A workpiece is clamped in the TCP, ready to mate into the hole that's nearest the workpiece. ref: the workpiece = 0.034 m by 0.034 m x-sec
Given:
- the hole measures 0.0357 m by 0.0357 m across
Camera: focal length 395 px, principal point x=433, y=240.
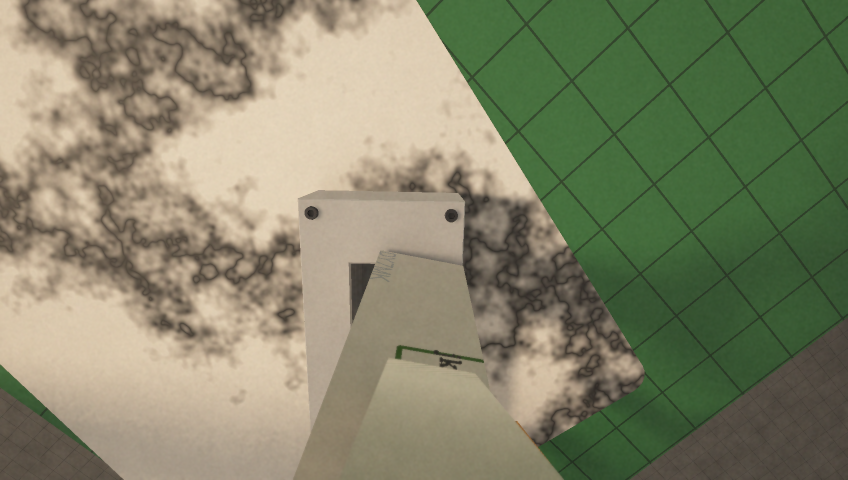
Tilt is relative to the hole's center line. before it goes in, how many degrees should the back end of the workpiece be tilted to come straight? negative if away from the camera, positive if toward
+4°

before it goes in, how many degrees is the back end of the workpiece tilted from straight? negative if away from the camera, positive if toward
-4°

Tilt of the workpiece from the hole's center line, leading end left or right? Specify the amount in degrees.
Right, 1°

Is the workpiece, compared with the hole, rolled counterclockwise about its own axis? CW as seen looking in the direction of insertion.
No

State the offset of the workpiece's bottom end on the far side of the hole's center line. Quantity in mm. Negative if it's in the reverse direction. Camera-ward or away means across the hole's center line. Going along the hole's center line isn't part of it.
-5.8
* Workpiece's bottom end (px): x=414, y=295
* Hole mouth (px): x=393, y=305
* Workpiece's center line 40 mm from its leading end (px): x=409, y=349
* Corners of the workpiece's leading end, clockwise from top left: x=380, y=250, x=463, y=265, x=445, y=338, x=367, y=324
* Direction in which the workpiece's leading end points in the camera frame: [-0.01, -0.30, 0.95]
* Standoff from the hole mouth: 1.6 mm
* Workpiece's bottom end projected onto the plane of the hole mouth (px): x=414, y=294
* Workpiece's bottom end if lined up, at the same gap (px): x=393, y=306
